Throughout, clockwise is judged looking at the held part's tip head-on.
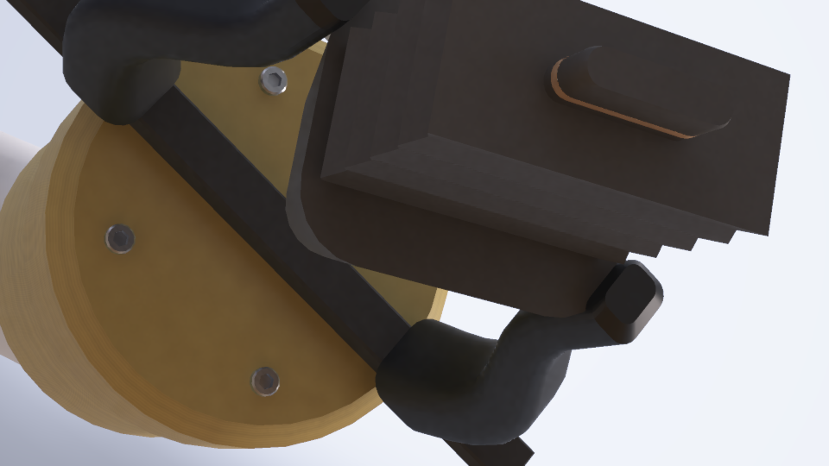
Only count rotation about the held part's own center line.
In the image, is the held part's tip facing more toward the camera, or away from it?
Toward

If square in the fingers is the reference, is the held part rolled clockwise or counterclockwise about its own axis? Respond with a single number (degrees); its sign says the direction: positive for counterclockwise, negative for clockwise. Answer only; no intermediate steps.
+31
